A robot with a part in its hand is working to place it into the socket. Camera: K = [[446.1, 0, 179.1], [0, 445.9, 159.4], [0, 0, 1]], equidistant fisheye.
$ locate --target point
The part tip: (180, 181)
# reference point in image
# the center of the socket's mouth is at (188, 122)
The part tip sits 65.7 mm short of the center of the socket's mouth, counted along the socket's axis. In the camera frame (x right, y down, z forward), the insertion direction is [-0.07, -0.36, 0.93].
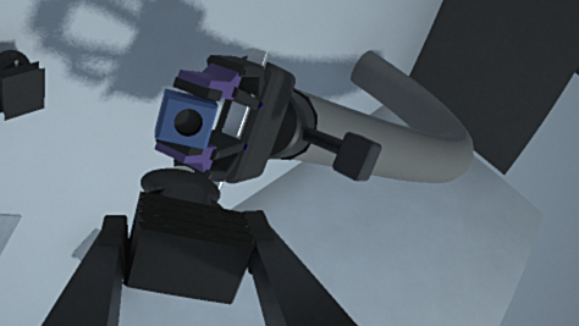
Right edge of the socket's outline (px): (202, 119)
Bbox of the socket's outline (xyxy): [173, 108, 202, 136]
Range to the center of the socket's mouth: 25.2 cm
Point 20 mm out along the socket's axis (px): (191, 133)
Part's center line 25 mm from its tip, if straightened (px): (184, 208)
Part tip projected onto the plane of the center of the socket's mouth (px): (172, 134)
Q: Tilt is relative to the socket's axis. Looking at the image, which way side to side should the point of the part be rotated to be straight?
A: Left
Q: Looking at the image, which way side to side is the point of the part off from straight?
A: Right
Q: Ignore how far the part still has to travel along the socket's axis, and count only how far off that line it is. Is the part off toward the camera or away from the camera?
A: away from the camera
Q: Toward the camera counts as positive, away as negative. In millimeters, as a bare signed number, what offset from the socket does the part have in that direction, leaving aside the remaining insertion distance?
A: -5
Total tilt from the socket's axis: 2 degrees
